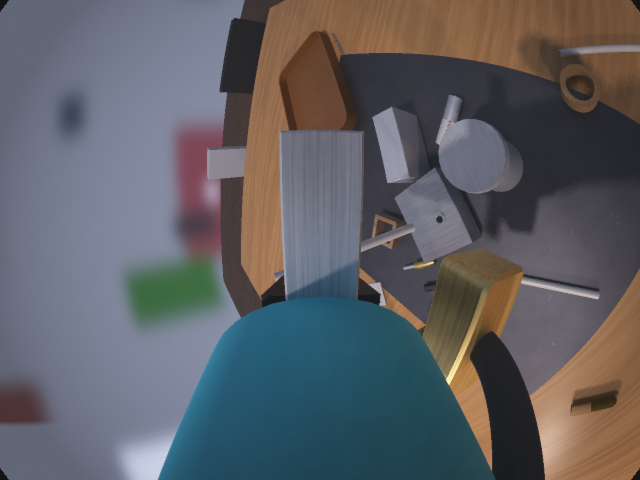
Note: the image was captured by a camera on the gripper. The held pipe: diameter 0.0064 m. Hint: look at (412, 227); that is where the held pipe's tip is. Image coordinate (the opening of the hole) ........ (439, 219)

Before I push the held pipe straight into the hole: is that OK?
No. Tilt the held pipe's back end 6° toward the top of the picture and 21° toward the viewer, pivoting on its tip. Move the held pipe 0.5 mm toward the top of the picture. Then push it straight in.
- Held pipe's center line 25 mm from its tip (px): (385, 237)
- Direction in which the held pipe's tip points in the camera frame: [0.92, -0.32, 0.23]
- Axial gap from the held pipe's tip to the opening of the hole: 44.8 mm
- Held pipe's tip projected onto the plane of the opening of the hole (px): (439, 220)
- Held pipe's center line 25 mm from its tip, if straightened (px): (392, 232)
